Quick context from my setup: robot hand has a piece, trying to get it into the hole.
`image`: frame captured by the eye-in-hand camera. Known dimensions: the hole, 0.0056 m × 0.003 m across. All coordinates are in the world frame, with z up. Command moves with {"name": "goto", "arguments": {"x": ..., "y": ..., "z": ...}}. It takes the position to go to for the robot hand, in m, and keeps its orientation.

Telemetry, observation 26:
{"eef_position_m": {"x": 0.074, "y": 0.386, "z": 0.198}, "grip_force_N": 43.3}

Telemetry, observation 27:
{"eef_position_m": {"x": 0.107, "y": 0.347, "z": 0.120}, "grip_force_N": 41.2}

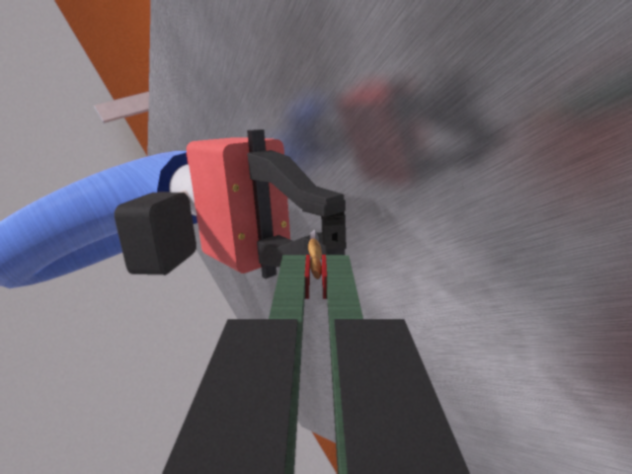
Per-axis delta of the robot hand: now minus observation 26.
{"x": 0.033, "y": -0.039, "z": -0.078}

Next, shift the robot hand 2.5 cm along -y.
{"name": "goto", "arguments": {"x": 0.107, "y": 0.322, "z": 0.120}}
